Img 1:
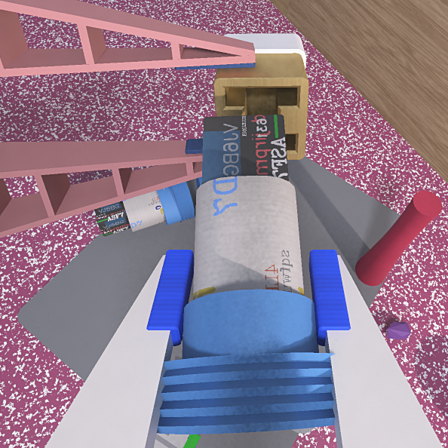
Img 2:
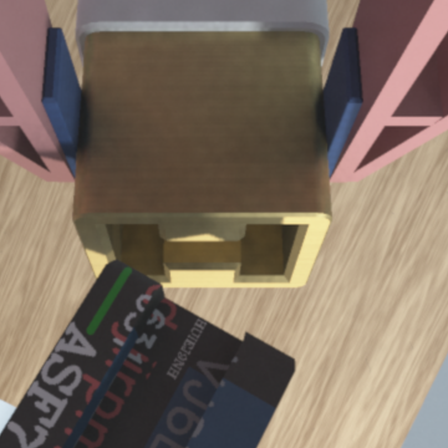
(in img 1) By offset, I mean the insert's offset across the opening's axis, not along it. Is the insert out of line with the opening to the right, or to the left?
left

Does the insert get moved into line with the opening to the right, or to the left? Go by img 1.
right

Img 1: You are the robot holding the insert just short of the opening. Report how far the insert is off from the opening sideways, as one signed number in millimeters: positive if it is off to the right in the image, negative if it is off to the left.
-5.9 mm

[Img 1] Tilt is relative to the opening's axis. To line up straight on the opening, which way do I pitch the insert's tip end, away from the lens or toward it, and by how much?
Away from the lens, 29°

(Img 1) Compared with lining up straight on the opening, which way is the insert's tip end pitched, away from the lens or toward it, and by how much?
Toward the lens, 29°

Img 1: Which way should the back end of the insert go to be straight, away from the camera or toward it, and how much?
Toward the camera, 29 degrees.

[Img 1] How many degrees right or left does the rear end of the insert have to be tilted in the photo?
3° left.
